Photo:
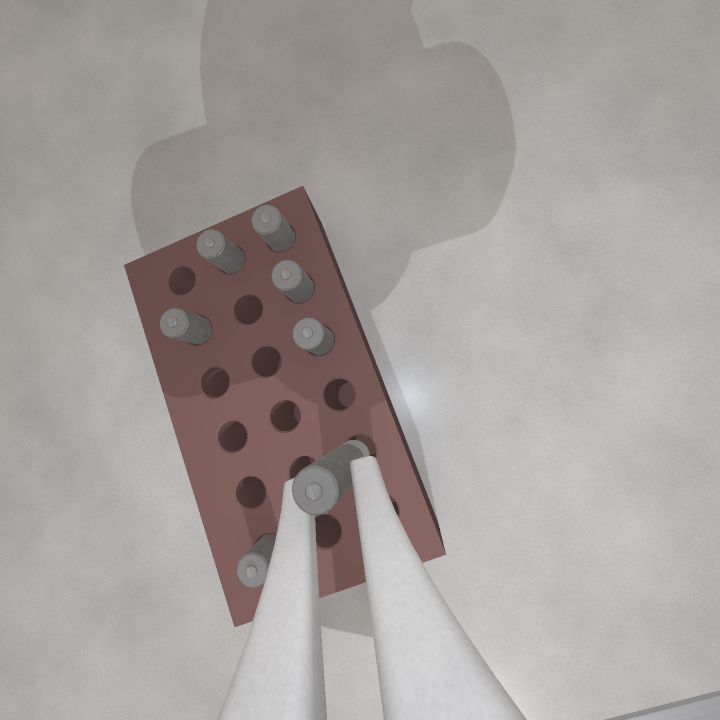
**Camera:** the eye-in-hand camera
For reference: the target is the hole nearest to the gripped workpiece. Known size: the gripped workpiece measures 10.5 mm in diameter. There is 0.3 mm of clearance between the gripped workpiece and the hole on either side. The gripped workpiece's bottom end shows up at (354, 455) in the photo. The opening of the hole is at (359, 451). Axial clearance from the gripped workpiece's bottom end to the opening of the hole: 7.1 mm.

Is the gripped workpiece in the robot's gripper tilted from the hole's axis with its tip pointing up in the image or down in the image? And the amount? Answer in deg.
Up, 1°
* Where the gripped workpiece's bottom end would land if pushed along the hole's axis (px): (357, 452)
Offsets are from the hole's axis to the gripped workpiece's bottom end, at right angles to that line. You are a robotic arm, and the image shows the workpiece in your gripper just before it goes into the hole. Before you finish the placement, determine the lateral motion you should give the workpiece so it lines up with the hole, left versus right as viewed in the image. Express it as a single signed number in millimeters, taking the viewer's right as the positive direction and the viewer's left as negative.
+0.9 mm
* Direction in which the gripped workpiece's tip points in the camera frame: [0.18, 0.08, 0.98]
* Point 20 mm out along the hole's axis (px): (351, 461)
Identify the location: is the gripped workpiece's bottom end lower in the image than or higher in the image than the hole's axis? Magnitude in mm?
Lower, 0.4 mm
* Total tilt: 3°
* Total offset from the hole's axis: 1.0 mm
